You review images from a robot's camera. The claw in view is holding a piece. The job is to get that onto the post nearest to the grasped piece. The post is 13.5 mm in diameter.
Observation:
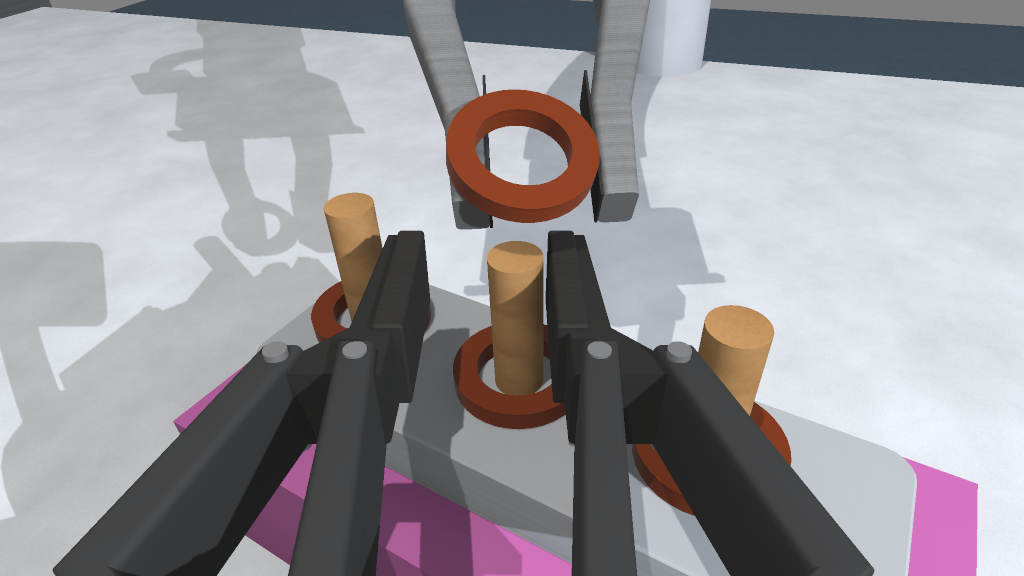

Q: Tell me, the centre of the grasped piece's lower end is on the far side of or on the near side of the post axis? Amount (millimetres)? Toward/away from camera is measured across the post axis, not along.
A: 15.2 mm to the far side

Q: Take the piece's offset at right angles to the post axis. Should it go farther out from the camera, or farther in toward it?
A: Farther in toward the camera, 15.2 mm.

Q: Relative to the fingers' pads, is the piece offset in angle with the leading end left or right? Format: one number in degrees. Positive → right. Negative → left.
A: -7

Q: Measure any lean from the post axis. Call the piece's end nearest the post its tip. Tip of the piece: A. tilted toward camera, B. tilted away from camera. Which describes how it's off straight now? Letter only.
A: B

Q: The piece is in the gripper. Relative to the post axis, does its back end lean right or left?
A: Right

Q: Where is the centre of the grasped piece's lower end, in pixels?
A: [520, 161]

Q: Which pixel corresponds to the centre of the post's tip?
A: [515, 256]

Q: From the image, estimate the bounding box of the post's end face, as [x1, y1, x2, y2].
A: [486, 240, 543, 273]

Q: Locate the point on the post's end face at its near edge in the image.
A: [515, 273]

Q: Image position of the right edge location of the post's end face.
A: [543, 255]

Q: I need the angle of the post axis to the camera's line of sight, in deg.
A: 55

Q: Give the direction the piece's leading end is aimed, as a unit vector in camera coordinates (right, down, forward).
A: [-0.12, 0.48, 0.87]

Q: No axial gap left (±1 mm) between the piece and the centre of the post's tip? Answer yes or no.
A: No

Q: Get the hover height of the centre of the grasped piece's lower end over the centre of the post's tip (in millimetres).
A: 17.0

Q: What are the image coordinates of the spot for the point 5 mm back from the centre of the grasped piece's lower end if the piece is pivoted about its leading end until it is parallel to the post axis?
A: [520, 142]

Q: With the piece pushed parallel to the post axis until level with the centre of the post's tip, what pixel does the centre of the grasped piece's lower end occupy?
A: [522, 222]

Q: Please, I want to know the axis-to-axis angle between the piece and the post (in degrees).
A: 25
